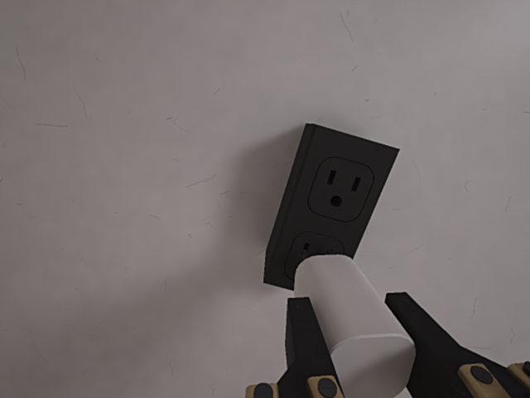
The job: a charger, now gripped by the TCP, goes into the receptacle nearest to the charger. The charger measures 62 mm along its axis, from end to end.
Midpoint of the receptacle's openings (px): (313, 260)
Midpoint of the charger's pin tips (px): (315, 262)
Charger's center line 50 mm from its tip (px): (353, 341)
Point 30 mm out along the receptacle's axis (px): (323, 295)
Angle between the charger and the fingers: 0°
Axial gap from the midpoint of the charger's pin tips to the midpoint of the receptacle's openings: 4 mm
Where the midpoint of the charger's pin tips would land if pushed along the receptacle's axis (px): (314, 259)
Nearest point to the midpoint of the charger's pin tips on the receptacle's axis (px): (314, 263)

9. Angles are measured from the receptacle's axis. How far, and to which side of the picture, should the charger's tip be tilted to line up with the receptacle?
7° to the right

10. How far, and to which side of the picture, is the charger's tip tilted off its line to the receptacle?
7° to the left

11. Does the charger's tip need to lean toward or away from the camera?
It needs to lean away from the camera.

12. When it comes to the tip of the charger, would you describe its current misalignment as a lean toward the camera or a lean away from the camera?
Toward

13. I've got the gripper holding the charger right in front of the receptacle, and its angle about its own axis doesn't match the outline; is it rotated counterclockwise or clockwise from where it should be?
It's rotated 15° counterclockwise from where it should be.

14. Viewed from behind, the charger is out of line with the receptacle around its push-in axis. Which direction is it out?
Counterclockwise
